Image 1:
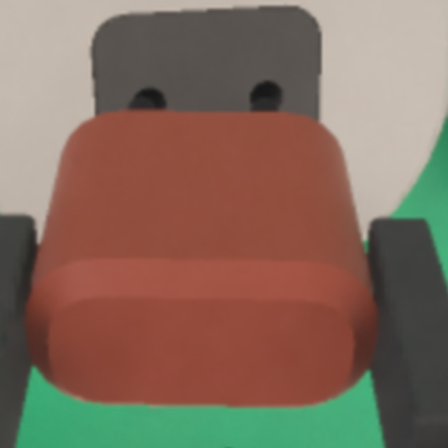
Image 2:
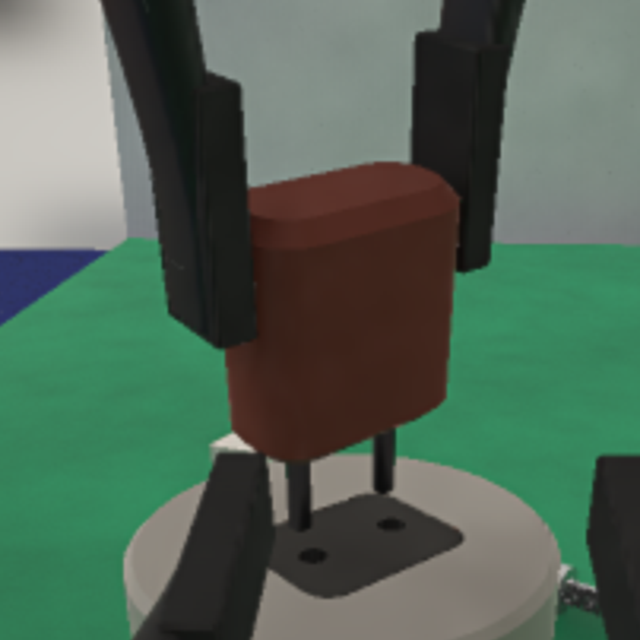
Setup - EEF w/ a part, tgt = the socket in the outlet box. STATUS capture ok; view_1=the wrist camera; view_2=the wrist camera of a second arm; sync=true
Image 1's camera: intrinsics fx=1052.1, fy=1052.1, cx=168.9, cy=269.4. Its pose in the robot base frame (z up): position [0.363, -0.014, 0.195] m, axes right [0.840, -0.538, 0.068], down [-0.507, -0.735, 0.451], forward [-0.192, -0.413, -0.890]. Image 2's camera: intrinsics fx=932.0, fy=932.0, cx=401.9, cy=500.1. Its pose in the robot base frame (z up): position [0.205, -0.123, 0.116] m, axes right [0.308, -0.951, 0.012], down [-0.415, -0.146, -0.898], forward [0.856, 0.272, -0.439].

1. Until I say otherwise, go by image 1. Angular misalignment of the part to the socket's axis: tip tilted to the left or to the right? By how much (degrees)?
8 degrees right

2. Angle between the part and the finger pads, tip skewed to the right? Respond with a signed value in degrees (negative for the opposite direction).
0

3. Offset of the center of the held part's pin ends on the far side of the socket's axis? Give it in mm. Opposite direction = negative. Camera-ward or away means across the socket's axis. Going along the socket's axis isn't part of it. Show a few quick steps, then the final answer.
Image 1: tip at (202,108), socket at (208,100)
Image 2: tip at (342,507), socket at (353,539)
Let g be the gap along the axis, d the offset away from image 1's camera, and s the offset to the right in image 1
s ≈ -1.2 mm
In image 1 it looks 0.9 mm out along the axis: 0.32 g + 0.95 d + 0.01 s = 0.9
In image 2 it looks 6.1 mm out along the axis: 0.88 g - 0.28 d + 0.39 s = 6.1
Solving: g = 7.0 mm, d = -1.4 mm
Final answer: -1.4

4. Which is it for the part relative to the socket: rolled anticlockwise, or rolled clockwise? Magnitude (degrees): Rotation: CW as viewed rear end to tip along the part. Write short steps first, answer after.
Across its tip, its midline runs from (128,107) to (277,109)
Matched to the socket, that would run from (128,109) to (277,107)
So it's rolled about 2° clockwise
Final answer: 2 degrees clockwise

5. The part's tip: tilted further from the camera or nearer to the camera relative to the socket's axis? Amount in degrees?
7 degrees nearer

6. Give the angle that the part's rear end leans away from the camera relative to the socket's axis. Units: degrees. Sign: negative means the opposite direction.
7
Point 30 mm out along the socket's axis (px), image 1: (230,168)
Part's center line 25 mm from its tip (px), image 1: (201,192)
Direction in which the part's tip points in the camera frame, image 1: [0.03, -0.58, 0.81]
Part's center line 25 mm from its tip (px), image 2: (342,389)
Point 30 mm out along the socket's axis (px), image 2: (351,388)
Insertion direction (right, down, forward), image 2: [-0.01, 0.90, 0.44]
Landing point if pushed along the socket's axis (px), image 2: (343,540)
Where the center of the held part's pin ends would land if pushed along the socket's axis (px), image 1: (198,94)

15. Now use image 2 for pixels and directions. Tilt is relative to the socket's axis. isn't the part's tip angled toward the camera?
no

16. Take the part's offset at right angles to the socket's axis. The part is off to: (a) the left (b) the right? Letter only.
a

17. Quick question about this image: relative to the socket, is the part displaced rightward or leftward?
It's displaced leftward.
